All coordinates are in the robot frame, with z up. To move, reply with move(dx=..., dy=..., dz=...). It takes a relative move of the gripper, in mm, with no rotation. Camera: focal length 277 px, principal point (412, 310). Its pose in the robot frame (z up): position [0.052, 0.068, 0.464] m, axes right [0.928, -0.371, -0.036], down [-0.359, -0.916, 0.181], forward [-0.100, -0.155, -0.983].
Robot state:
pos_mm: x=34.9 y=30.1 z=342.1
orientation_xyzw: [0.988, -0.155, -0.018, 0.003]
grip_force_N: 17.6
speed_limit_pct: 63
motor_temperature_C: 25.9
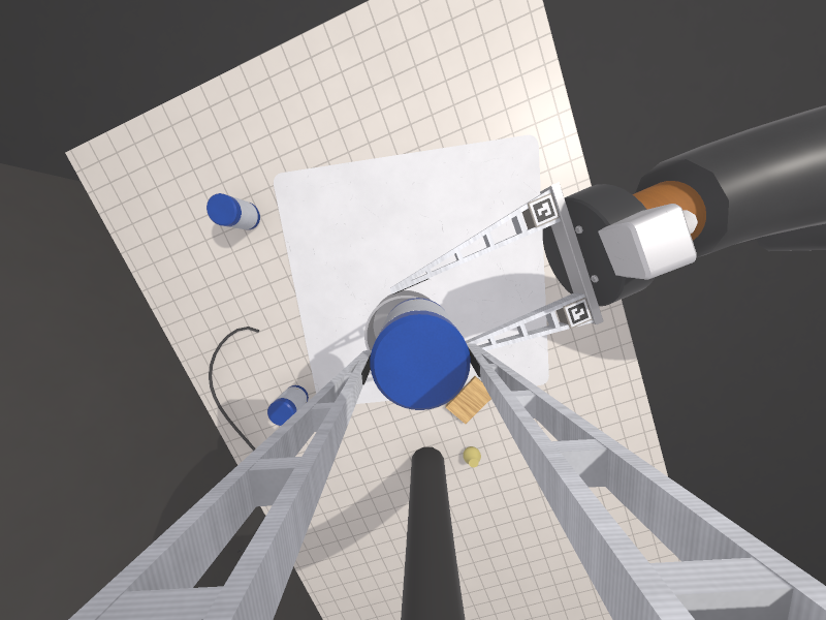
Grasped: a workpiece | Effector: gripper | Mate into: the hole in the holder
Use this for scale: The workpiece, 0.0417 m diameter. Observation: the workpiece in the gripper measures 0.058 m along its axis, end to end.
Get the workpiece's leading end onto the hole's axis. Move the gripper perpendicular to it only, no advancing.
move(dx=-8.5, dy=-0.7, dz=0.3)
